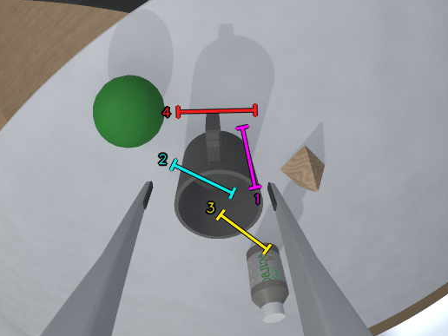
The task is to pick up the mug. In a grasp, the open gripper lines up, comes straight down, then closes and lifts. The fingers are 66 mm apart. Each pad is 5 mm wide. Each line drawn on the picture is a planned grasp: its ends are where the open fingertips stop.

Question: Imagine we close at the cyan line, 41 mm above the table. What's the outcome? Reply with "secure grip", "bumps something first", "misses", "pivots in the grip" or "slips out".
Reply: secure grip
